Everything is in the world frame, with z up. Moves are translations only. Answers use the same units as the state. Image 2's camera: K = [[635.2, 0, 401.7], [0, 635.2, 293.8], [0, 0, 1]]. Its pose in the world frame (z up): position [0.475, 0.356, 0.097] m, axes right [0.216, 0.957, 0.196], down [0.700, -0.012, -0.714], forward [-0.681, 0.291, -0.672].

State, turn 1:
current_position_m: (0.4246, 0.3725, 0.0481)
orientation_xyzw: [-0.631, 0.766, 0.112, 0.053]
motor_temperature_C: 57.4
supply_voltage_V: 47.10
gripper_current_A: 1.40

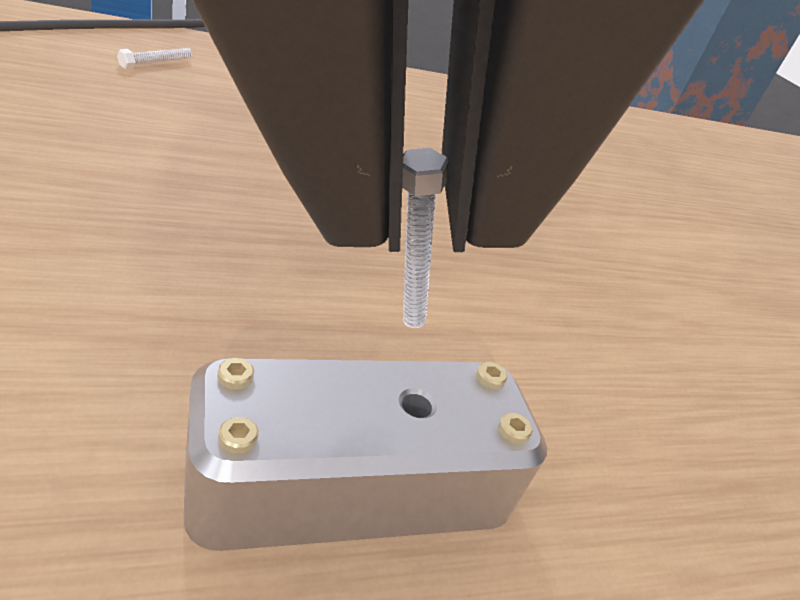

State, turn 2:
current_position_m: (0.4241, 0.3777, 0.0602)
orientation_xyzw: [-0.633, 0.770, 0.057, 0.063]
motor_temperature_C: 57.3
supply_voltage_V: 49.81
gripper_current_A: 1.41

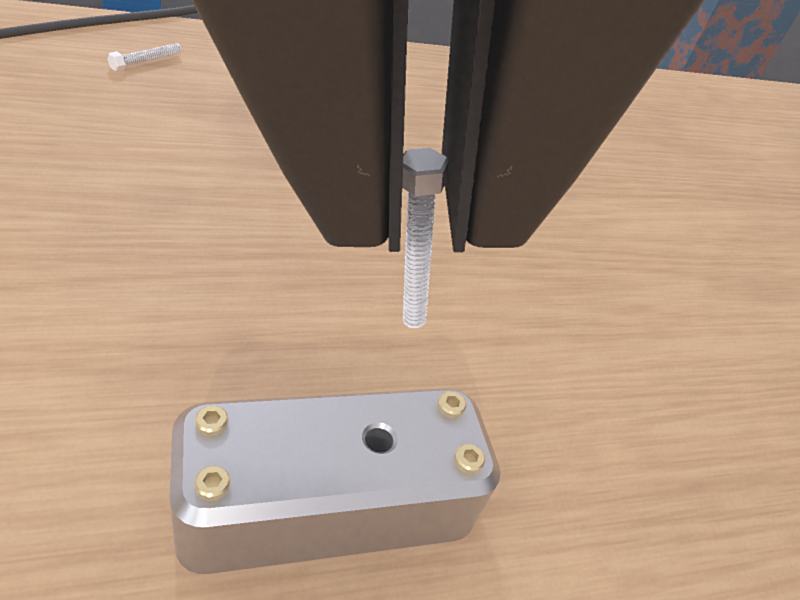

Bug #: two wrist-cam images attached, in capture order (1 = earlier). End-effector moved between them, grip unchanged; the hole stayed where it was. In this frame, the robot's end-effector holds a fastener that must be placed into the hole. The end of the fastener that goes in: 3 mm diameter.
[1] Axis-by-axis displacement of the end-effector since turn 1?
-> (-0.0005, 0.0052, 0.0121)

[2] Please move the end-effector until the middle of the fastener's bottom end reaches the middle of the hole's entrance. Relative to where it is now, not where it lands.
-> (0.0008, -0.0002, -0.0250)

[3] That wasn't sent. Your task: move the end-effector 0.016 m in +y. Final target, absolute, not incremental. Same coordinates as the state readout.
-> (0.4241, 0.3937, 0.0602)
